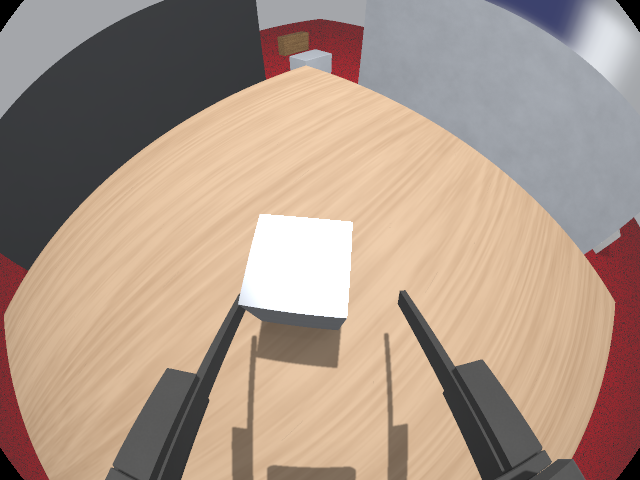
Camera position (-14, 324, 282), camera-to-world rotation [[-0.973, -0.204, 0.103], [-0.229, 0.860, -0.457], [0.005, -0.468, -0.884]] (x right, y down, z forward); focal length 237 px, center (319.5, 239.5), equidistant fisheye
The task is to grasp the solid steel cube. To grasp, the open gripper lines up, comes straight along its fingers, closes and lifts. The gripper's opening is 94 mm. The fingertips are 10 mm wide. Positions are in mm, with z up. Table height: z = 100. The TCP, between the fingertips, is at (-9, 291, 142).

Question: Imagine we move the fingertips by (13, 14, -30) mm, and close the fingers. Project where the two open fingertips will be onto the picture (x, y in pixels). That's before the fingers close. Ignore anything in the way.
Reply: (235, 321) and (365, 321)

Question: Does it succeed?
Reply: No.

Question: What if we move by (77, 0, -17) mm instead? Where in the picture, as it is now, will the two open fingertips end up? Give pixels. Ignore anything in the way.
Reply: (169, 276) and (282, 279)

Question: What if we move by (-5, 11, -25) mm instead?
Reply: (258, 324) and (392, 320)
